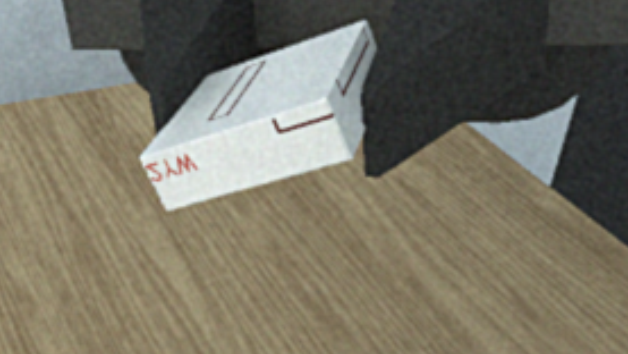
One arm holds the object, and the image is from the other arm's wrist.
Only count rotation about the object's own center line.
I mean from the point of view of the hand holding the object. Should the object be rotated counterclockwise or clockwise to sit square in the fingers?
counterclockwise
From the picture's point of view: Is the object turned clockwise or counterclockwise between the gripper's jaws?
counterclockwise
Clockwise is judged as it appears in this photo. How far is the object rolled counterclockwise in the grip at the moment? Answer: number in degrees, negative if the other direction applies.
+19
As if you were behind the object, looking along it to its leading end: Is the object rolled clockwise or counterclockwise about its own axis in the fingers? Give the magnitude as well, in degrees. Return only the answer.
clockwise, 19 deg
